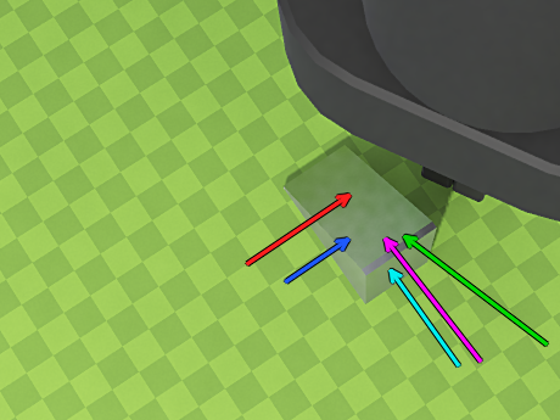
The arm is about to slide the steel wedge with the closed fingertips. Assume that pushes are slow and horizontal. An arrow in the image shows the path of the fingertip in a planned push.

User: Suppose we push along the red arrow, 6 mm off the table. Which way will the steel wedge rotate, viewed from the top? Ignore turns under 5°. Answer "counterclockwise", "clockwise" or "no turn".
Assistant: clockwise
